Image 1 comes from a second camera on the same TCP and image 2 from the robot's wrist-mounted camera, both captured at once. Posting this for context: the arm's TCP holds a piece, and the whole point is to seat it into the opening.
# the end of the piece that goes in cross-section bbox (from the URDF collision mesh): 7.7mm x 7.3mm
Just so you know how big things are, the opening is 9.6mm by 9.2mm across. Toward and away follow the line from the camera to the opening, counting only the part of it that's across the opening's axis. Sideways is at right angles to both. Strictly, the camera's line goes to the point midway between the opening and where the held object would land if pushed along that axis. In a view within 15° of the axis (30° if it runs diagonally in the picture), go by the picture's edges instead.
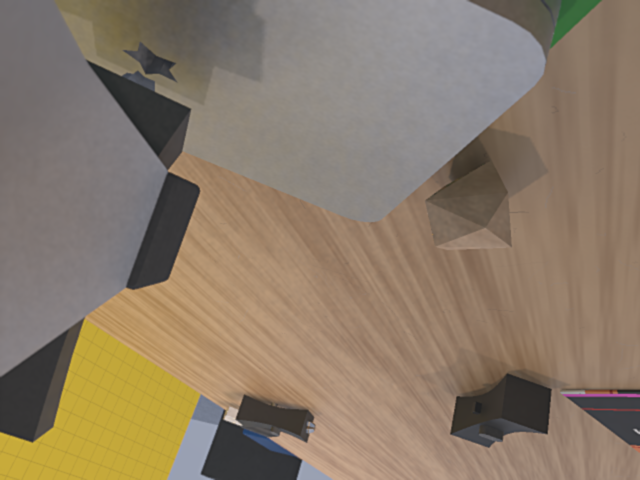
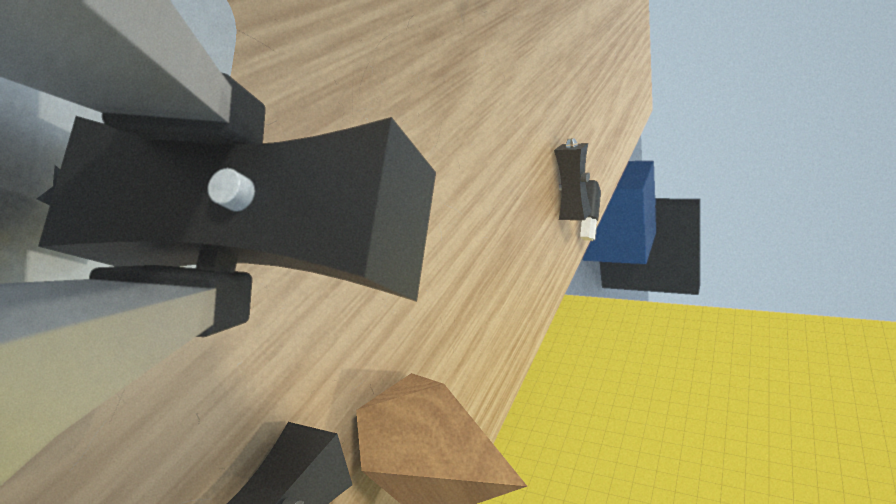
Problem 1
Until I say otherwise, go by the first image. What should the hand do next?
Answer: Turn the piece 5.8° counterclockwise, as seen from its rear end. Then push it straight in.
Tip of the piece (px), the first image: (142, 79)
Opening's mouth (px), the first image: (152, 62)
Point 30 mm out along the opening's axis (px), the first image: (64, 233)
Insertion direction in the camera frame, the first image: [0.32, -0.90, 0.30]
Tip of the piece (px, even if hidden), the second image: (84, 198)
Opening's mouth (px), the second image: (67, 195)
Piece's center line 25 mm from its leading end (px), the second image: (223, 206)
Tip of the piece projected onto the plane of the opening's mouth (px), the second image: (68, 197)
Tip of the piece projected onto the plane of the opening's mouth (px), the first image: (151, 62)
